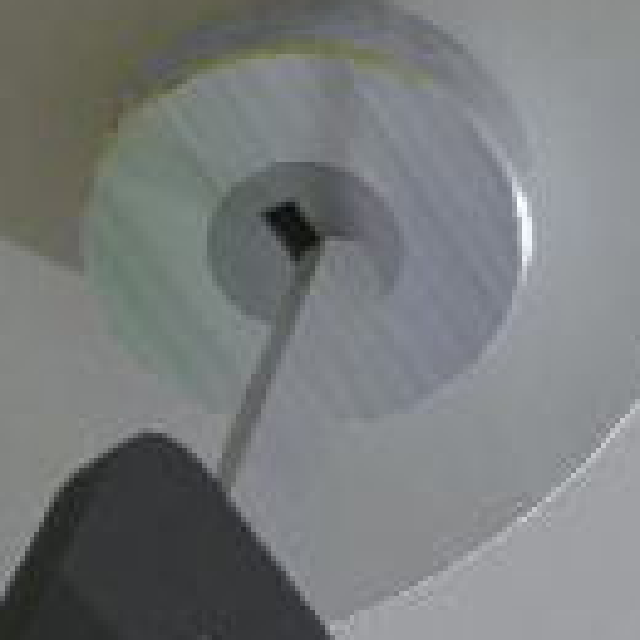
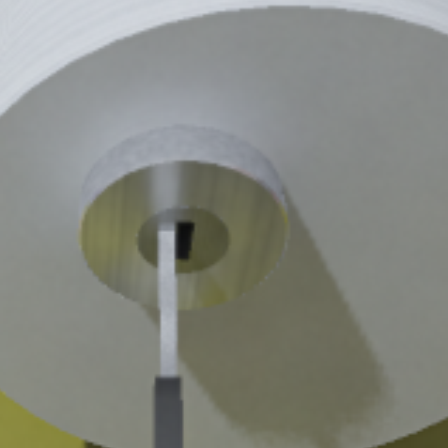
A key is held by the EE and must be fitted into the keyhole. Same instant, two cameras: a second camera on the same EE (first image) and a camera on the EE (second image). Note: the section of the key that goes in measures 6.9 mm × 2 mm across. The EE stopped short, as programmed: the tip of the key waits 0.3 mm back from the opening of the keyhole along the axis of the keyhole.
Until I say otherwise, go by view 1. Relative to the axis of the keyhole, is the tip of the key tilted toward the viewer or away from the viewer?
Away
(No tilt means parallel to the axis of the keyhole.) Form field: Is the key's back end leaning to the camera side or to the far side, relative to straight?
The back end leans 6° to the camera side.
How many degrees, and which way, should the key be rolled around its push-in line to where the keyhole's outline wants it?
6° clockwise.
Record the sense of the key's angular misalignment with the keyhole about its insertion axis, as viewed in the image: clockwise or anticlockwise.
anticlockwise
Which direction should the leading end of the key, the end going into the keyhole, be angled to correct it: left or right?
left
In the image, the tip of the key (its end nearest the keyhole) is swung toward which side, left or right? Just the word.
right
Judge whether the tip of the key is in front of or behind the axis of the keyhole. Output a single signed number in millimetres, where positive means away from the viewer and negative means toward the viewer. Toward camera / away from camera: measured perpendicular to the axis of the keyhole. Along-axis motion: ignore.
0.2
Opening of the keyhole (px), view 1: (305, 248)
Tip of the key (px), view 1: (354, 261)
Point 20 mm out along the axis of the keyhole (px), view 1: (247, 495)
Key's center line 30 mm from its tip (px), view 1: (231, 623)
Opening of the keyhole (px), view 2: (183, 240)
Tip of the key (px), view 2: (167, 229)
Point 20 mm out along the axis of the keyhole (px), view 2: (187, 354)
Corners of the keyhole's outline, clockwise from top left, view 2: (176, 220), (195, 221), (189, 260), (171, 259)
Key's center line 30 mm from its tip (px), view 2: (168, 430)
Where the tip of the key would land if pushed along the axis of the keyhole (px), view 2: (167, 227)
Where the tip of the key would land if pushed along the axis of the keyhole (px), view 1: (355, 258)
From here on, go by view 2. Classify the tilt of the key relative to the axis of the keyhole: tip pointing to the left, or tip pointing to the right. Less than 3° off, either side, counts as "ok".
ok
